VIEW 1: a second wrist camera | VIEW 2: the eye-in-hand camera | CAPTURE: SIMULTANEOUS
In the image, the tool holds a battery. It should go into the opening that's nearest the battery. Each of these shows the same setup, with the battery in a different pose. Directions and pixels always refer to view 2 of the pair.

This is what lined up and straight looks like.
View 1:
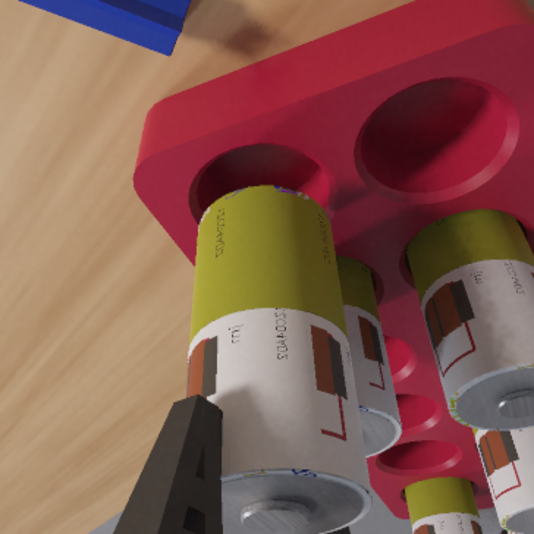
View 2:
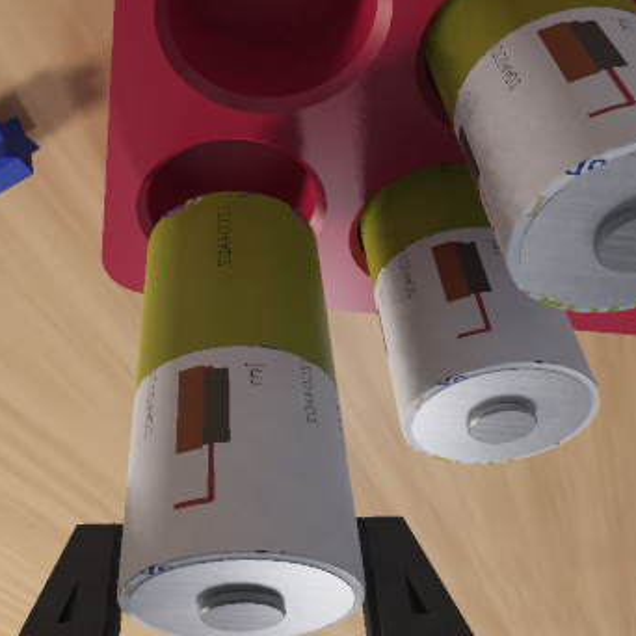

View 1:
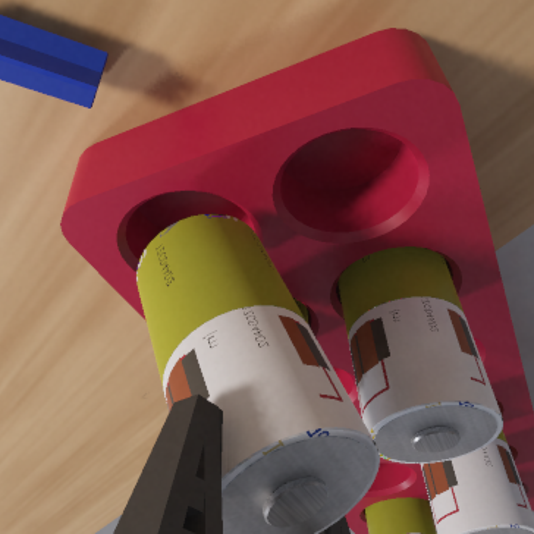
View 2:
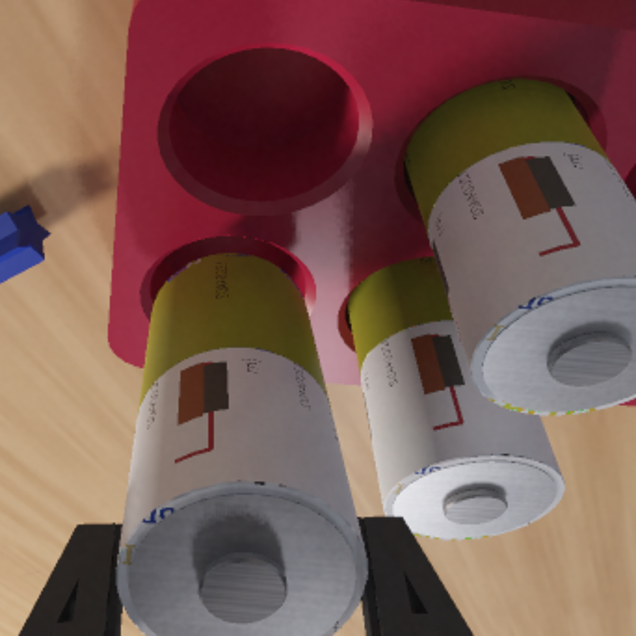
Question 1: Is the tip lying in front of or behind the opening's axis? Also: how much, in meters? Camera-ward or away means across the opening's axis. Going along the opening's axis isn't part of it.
0.0029 m in front

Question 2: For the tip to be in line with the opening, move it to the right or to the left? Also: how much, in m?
0.0002 m left

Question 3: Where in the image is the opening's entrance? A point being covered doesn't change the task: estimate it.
(228, 298)

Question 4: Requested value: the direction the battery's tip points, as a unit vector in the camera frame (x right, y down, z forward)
[-0.03, -0.37, 0.93]

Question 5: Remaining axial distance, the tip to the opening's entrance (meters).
0.0076 m

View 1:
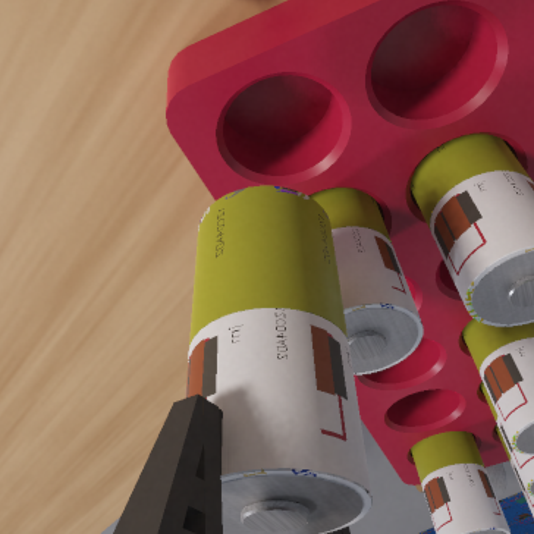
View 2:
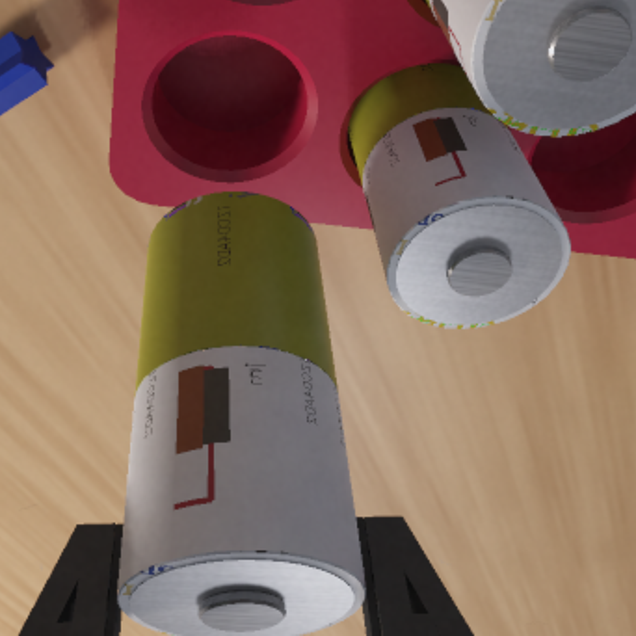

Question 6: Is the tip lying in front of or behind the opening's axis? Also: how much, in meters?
0.0086 m behind

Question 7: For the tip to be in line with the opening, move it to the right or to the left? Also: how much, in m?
0.0001 m left

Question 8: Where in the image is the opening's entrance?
(229, 112)

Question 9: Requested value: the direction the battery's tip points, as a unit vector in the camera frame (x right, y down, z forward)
[-0.02, -0.68, 0.74]

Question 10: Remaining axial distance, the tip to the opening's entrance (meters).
0.0270 m
